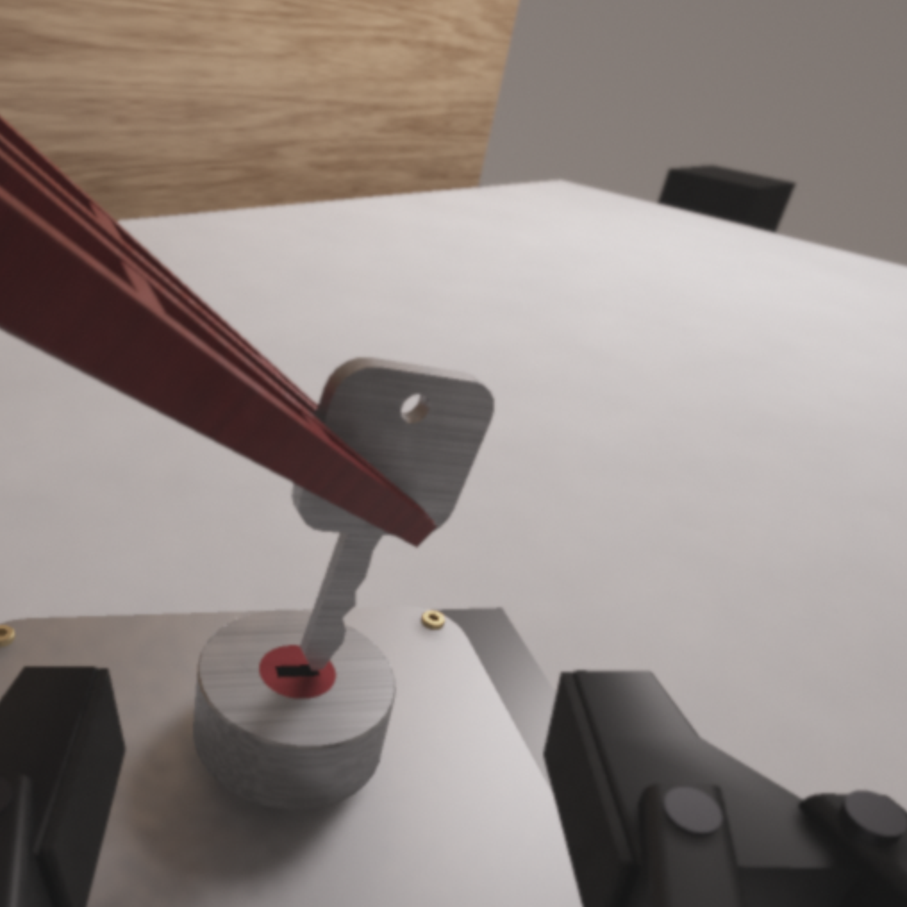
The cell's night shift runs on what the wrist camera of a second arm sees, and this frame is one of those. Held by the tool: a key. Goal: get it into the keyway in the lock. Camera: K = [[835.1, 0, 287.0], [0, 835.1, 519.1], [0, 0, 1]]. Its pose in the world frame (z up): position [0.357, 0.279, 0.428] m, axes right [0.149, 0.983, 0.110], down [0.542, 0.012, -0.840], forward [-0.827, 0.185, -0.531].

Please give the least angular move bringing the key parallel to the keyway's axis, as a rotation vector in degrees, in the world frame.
[9, 2, 0]
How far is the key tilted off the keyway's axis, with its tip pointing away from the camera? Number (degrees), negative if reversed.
-4
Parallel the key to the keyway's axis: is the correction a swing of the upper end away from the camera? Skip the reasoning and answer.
No
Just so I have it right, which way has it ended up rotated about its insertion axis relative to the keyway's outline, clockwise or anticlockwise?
Anticlockwise
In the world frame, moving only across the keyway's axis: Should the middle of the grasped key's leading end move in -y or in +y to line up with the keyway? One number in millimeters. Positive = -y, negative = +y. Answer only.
2.6
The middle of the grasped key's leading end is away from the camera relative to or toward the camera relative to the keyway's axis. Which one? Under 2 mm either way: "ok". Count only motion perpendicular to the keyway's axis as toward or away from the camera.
ok
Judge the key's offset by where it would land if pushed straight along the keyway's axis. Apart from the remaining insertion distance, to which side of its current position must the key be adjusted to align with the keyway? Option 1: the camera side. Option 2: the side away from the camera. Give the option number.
1
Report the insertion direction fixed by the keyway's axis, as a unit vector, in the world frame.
[0.00, 0.00, -1.00]
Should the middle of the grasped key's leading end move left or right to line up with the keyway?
Left
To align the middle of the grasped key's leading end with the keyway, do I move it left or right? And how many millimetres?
Left, 2.5 mm
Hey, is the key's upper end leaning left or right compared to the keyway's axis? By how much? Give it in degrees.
Right, 8 deg
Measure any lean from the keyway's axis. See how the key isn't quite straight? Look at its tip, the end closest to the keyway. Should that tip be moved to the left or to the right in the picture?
Right
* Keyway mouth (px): [297, 671]
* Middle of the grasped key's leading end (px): [314, 665]
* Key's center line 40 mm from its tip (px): [398, 435]
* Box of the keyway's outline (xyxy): [274, 664, 320, 678]
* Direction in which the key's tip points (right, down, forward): [-0.26, 0.84, 0.47]
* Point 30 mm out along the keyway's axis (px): [323, 507]
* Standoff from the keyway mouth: 1.2 mm
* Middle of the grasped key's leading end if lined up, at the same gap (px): [298, 665]
